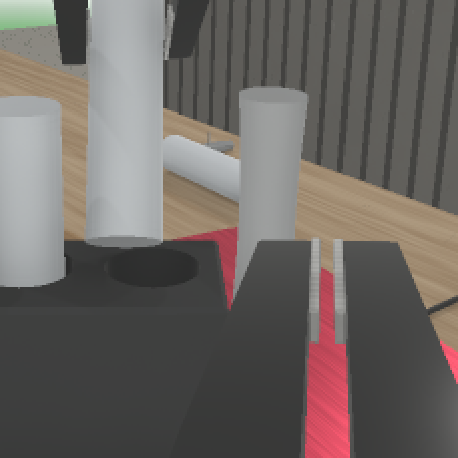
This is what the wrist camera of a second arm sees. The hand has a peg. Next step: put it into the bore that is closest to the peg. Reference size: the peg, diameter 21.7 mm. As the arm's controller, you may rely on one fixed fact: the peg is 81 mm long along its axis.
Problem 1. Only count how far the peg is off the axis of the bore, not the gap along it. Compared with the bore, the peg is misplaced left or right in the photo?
Left
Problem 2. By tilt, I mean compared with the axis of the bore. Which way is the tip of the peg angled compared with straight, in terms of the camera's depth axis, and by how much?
Toward the camera, 32°
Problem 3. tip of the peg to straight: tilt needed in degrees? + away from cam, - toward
+32°
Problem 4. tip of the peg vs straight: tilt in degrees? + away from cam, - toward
-32°
